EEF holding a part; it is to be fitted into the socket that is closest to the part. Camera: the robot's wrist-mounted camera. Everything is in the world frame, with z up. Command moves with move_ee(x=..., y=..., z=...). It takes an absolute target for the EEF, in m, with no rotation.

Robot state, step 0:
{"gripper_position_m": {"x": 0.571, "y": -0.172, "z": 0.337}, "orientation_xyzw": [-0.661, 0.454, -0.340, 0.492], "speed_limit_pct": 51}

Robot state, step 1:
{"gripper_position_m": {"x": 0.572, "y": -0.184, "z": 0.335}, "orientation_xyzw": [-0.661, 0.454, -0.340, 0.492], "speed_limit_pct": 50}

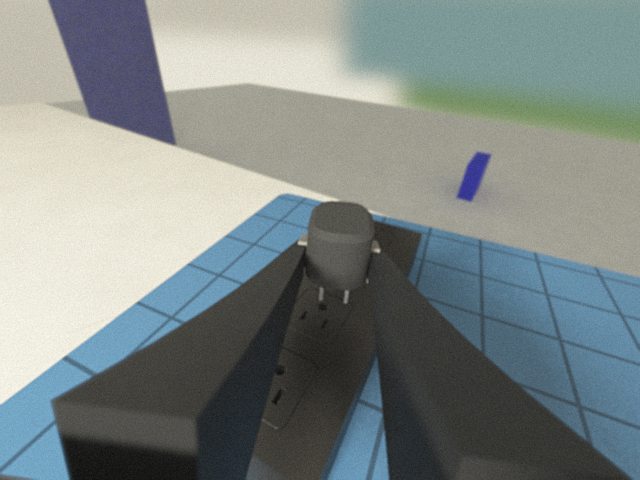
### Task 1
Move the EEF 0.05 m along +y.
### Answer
move_ee(x=0.572, y=-0.134, z=0.335)
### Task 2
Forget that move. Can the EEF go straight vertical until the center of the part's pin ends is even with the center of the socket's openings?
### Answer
move_ee(x=0.572, y=-0.184, z=0.317)
